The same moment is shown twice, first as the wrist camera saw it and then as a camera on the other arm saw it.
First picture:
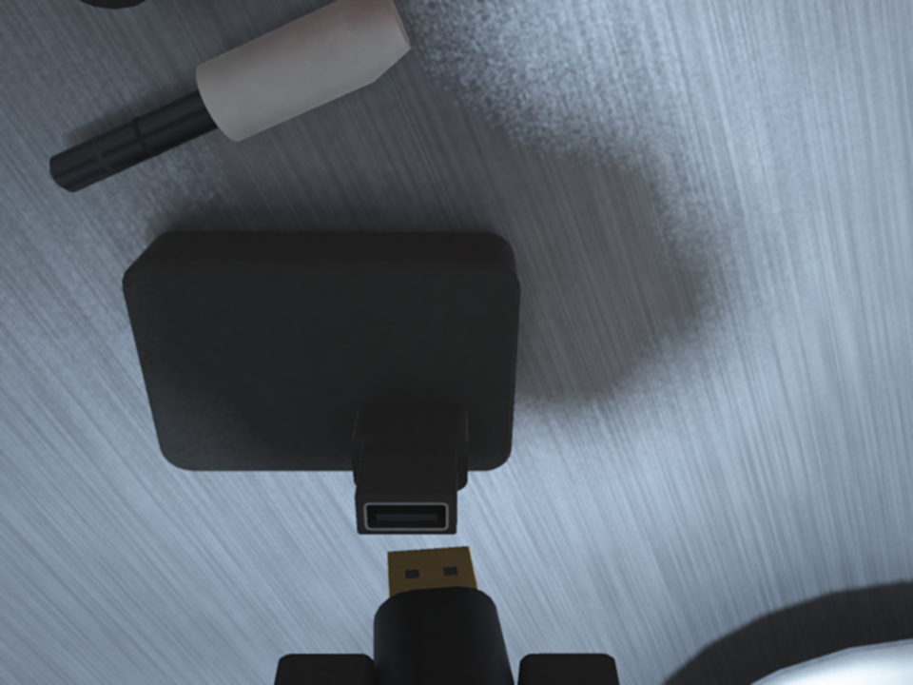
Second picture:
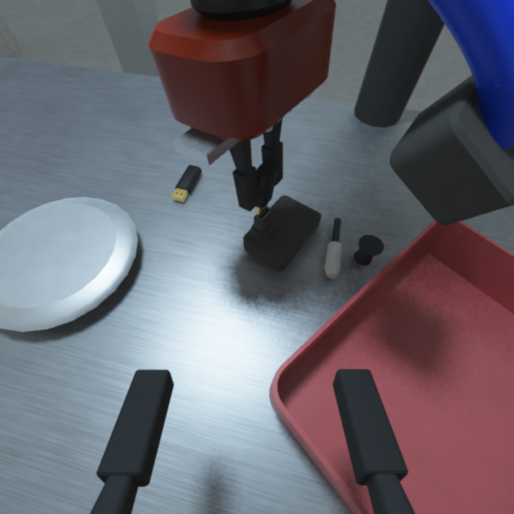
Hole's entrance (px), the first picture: (406, 516)
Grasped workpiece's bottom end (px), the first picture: (428, 560)
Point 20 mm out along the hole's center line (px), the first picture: (398, 621)
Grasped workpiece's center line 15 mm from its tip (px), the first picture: (437, 633)
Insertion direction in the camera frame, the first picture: [-0.01, -0.49, 0.87]
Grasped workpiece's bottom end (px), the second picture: (261, 208)
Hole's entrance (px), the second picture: (263, 213)
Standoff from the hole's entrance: 0.92 cm
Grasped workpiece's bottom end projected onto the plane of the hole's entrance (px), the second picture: (260, 216)
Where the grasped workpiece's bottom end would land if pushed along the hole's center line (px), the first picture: (429, 516)
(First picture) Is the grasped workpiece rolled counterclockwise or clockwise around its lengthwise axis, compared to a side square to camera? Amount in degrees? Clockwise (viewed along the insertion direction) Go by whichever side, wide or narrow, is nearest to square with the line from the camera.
5 deg clockwise
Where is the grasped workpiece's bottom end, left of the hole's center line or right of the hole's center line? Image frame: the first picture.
Right
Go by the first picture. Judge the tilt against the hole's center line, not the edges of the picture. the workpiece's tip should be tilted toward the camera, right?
yes
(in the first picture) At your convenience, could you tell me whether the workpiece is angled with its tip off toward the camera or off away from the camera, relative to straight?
Away
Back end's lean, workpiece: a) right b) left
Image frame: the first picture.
a
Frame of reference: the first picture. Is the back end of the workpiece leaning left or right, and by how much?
Right, 5°
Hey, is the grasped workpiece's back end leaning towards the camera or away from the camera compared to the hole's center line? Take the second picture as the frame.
Towards
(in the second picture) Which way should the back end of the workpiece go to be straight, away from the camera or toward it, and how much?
Away from the camera, 10 degrees.
